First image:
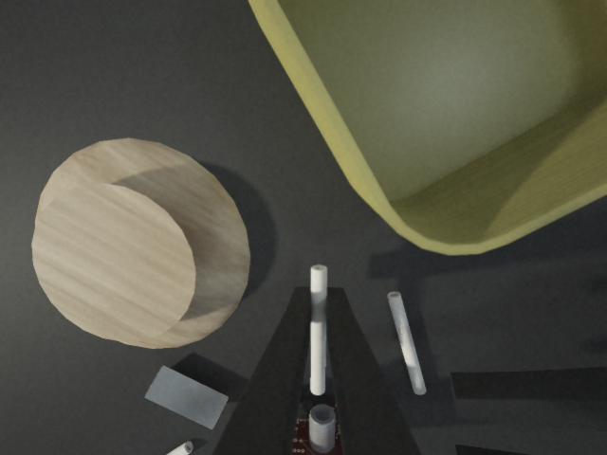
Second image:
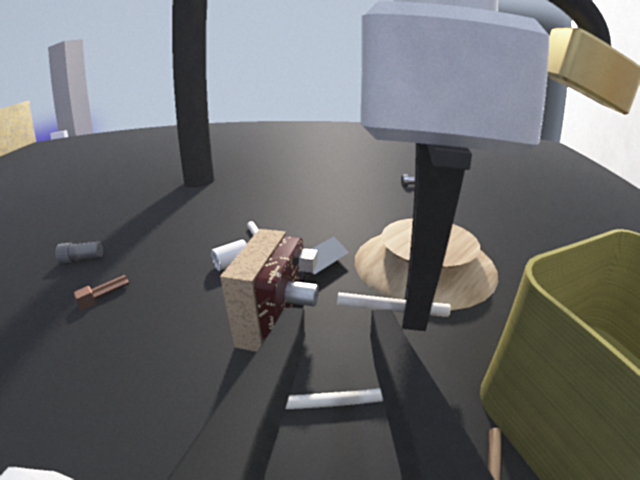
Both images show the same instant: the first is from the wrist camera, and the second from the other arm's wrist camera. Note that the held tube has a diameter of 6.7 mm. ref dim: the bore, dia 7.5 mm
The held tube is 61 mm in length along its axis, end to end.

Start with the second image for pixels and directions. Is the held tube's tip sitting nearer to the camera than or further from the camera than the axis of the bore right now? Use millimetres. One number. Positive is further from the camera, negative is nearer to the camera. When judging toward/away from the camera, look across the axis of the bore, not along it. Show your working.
The second image: tip at (338, 298), bore at (316, 295)
The first image: tip at (317, 389), bore at (322, 413)
Let g be the gap along the axis, d the offset away from the second image's camera, and s the offset downward in the second image
s ≈ 0.1 mm
In the second image it looks 12.0 mm out along the axis: 0.98 g + 0.19 d = 12.0
In the first image it looks -2.4 mm across the axis (right is positive): -0.8 d + 0.6 s = -2.4
Solving: g = 11.6 mm, d = 3.1 mm
Answer: 3.1
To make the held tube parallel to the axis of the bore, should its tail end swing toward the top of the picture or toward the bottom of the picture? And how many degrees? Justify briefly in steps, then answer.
Tip at (338, 298)
50 mm back along its center line: (430, 308)
If it were straight, that would be at (430, 308)
The difference has a component of 0.0 px toward the bottom of the picture
At about 1.87 px/mm, that's 0.0 / 1.87 = 0.0 mm
Its tail end leans asin(0.0 / 50) = 0° that way
Answer: 0 deg
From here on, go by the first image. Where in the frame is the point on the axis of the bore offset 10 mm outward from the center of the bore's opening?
(322, 395)
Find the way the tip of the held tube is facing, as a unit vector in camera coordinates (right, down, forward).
[0.00, 0.97, 0.23]
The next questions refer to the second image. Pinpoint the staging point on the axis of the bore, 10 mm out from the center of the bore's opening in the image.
(334, 298)
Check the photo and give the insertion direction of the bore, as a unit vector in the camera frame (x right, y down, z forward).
[-0.97, -0.10, 0.20]
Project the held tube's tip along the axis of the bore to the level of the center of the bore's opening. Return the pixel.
(317, 296)
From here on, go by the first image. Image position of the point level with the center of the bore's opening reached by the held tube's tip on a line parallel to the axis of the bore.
(317, 410)
